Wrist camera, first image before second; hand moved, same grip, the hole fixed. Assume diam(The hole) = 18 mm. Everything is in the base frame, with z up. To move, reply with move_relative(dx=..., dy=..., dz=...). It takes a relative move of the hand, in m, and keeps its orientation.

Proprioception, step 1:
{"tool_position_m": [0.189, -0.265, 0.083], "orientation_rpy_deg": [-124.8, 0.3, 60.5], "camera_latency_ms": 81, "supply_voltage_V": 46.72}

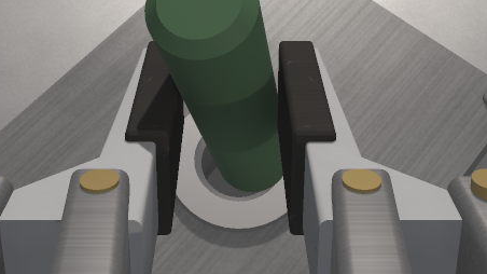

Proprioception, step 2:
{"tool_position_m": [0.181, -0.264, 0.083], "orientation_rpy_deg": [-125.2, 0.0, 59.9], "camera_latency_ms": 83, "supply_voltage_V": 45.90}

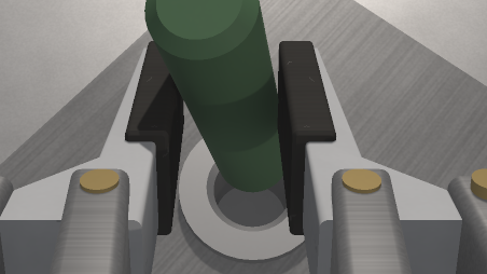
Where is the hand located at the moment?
[0.181, -0.264, 0.083]

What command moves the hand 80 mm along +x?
move_relative(dx=0.080, dy=0.000, dz=0.000)

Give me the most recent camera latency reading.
83 ms
